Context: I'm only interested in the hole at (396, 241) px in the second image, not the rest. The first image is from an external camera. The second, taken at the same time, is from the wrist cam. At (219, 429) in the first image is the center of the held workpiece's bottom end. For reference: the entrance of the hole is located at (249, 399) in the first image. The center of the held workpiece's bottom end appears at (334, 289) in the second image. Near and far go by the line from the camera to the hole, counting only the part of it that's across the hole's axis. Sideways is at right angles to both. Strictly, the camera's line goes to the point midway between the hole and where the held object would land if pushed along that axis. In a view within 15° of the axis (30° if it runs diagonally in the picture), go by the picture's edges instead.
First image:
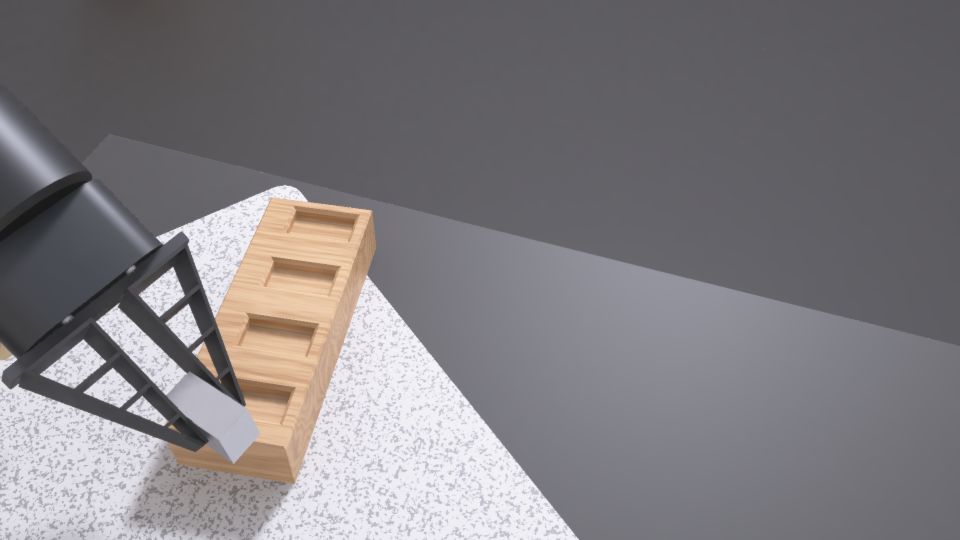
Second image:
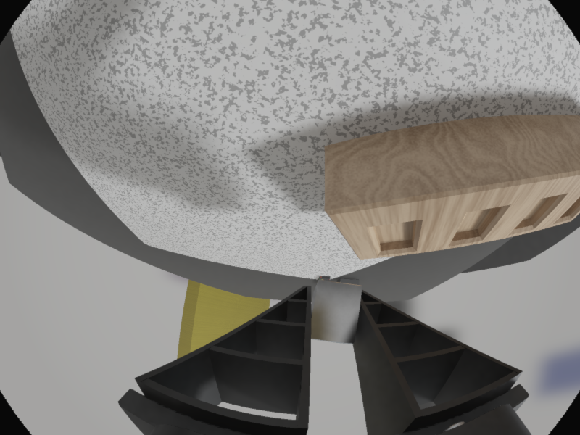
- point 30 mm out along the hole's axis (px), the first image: (238, 363)
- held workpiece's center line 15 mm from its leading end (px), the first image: (209, 413)
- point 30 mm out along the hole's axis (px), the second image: (399, 307)
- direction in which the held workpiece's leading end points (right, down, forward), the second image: [0.20, -0.87, 0.45]
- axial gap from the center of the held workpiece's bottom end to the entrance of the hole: 20 mm
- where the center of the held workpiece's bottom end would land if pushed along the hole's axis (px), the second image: (335, 248)
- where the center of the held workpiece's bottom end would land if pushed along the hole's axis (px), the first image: (227, 453)
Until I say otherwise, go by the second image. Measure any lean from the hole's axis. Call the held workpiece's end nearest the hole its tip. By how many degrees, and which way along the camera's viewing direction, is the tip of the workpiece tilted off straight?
3° away from the camera
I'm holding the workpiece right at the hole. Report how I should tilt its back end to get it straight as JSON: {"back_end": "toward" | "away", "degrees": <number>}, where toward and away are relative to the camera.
{"back_end": "away", "degrees": 3}
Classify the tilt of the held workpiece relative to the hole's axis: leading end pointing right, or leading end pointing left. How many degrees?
6 deg right
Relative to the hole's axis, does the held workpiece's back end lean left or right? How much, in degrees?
6 deg left
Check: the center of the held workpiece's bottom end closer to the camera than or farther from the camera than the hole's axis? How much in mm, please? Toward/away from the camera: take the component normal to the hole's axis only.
4 mm farther
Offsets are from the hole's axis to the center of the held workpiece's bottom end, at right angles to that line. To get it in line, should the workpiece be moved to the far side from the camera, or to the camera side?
To the camera side, 4 mm.
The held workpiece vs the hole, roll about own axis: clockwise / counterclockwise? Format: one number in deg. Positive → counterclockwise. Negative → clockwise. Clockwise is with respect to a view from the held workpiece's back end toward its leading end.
-25
